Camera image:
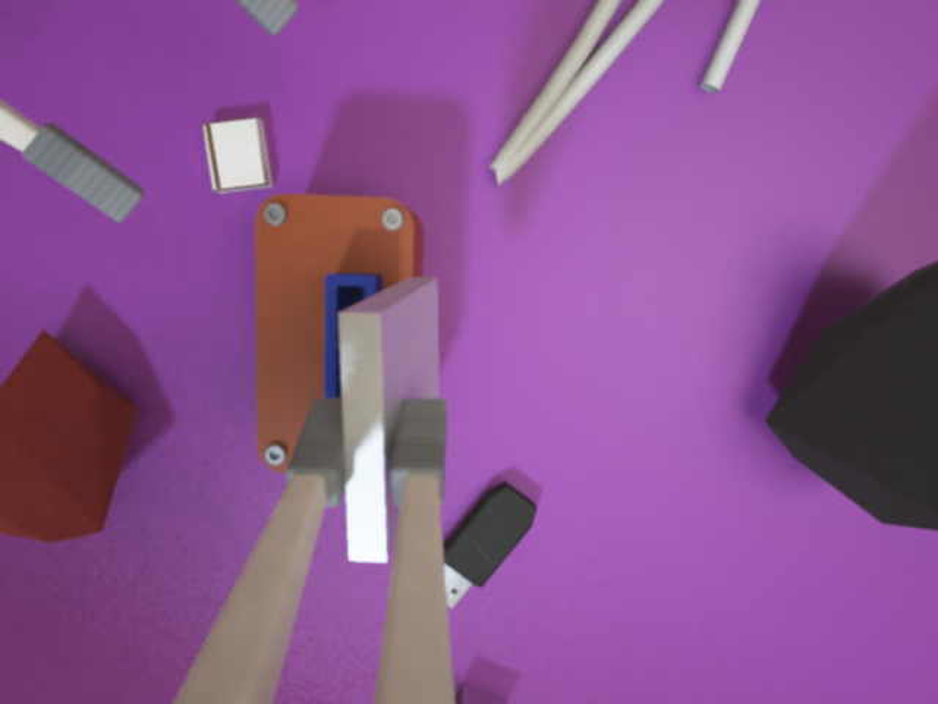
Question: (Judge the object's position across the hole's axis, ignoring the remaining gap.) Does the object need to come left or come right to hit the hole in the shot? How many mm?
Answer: Left, 19.6 mm
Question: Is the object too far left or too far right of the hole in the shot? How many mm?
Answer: Right, 19.6 mm
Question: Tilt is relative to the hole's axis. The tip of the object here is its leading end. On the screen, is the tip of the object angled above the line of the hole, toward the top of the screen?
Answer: Yes
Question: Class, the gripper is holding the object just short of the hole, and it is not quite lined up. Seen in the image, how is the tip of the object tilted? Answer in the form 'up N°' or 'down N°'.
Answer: up 3°
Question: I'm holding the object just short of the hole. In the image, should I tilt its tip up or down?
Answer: Down
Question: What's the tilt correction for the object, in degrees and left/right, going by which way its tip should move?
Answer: 6° left
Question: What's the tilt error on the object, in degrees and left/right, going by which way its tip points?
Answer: 6° right
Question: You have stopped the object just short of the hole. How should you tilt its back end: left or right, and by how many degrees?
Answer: Right, 6°
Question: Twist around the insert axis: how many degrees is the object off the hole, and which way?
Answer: 2°, counterclockwise
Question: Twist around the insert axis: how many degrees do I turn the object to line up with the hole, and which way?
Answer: 2°, clockwise
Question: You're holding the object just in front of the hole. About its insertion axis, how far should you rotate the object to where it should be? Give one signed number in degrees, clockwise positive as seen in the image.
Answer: +2°
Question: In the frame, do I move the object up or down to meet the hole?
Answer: down
